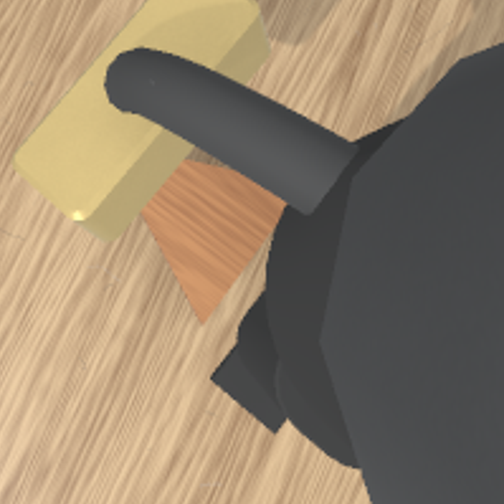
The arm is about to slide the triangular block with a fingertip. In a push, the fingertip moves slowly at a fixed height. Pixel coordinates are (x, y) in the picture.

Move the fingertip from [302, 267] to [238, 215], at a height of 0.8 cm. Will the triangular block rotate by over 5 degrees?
Yes
